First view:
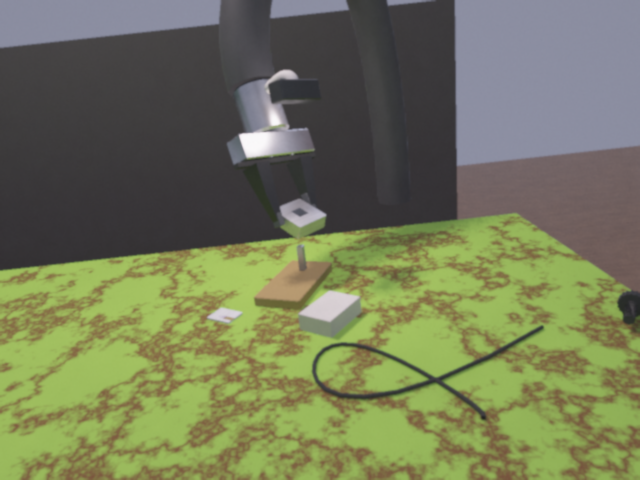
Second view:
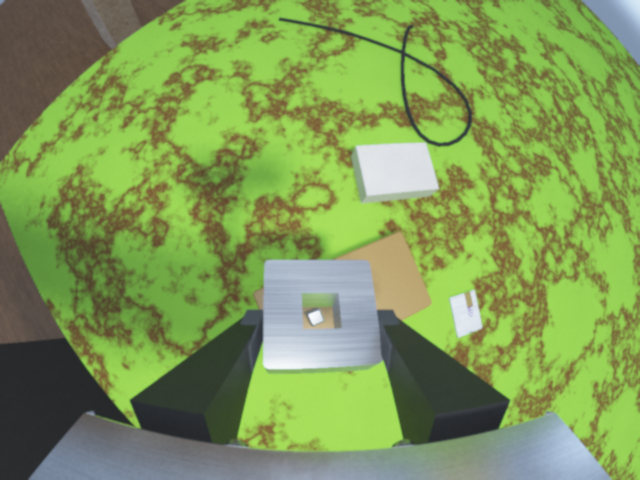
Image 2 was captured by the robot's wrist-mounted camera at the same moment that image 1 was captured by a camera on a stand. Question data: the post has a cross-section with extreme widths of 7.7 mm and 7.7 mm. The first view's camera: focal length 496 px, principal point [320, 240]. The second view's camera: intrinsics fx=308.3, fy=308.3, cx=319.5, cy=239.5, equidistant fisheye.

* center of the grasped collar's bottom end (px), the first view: [298, 224]
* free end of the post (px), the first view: [300, 245]
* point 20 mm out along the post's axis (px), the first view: [298, 230]
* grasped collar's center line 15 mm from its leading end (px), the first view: [299, 213]
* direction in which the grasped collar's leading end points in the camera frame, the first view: [-0.14, 0.82, 0.56]
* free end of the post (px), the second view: [315, 317]
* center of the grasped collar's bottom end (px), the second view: [316, 322]
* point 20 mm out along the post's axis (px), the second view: [319, 319]
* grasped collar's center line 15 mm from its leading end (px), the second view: [320, 312]
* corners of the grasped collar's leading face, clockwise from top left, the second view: [266, 276], [360, 276], [371, 369], [265, 374]
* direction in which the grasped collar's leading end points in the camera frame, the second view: [-0.11, 0.53, 0.84]
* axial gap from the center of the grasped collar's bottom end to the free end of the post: 2.72 cm
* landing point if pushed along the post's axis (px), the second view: [312, 319]
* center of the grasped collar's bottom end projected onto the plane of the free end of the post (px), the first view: [300, 244]
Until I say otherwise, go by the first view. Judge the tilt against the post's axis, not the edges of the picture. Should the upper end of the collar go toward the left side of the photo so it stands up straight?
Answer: Yes
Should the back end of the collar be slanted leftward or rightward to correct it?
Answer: It should be slanted leftward.
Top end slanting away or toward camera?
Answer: toward
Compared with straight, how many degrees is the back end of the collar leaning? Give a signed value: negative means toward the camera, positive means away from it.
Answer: -16.4°
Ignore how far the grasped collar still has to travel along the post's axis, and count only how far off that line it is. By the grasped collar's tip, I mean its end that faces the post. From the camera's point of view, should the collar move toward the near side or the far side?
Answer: Toward the near side.
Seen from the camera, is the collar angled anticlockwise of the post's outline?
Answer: No
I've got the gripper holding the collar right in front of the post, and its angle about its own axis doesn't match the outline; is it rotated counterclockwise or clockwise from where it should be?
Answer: It's rotated 21.9° clockwise from where it should be.
